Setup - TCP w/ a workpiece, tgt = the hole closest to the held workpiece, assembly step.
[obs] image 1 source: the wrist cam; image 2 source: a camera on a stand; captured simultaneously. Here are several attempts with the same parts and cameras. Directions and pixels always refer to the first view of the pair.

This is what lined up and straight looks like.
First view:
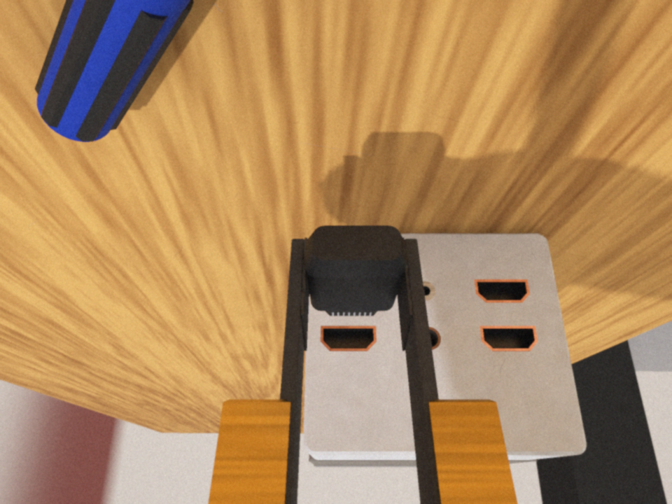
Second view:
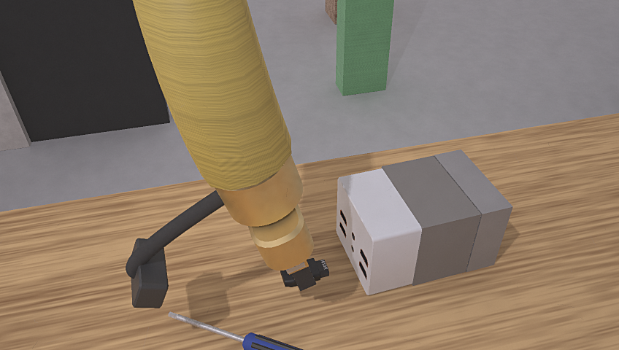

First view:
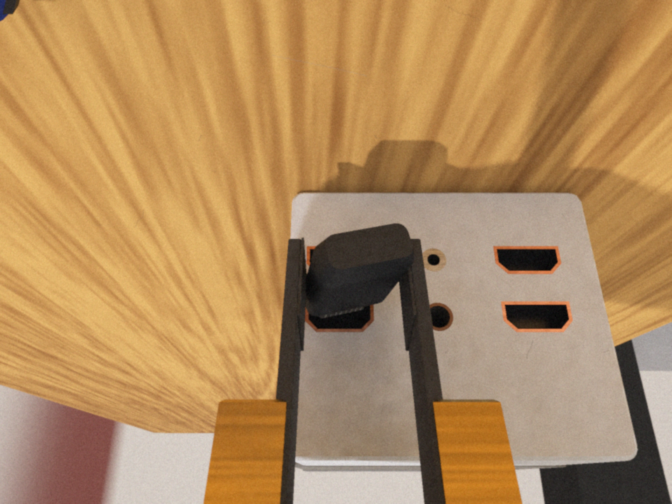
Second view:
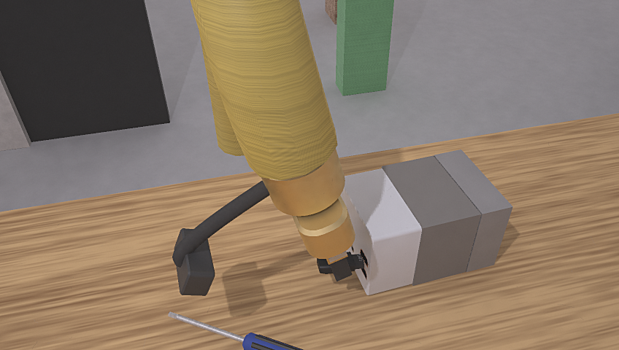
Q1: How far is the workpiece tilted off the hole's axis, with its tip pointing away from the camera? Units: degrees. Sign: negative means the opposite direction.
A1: +1

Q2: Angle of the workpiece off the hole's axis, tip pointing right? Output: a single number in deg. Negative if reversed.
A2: -8

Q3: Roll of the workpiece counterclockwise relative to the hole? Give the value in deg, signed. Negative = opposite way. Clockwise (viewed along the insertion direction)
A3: +15

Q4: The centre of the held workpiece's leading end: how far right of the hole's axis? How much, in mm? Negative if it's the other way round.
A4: 0

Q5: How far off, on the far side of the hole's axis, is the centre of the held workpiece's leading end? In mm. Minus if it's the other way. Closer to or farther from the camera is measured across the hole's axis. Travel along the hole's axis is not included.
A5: +4

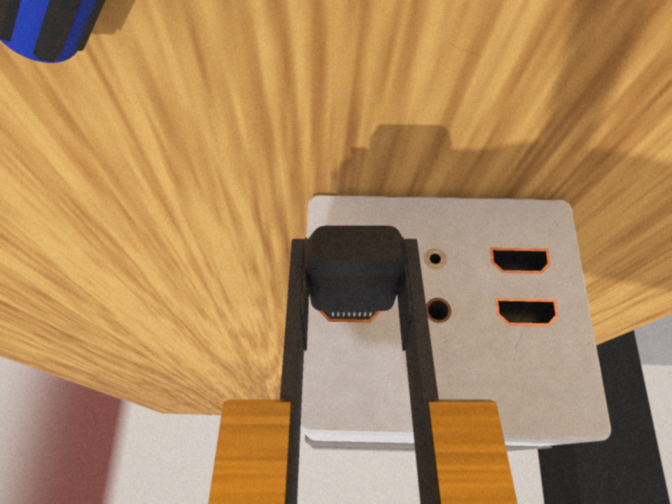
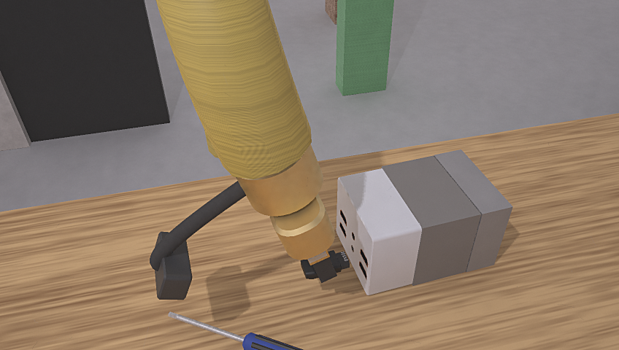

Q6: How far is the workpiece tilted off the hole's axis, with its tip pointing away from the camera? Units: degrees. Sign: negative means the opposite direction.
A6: -1

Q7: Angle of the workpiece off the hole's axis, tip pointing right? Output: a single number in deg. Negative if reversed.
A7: 0

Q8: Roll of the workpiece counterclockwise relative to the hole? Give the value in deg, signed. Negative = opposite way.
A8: +1

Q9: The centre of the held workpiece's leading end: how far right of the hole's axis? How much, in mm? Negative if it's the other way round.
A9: 0

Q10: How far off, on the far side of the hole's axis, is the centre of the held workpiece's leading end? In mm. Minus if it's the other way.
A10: -5
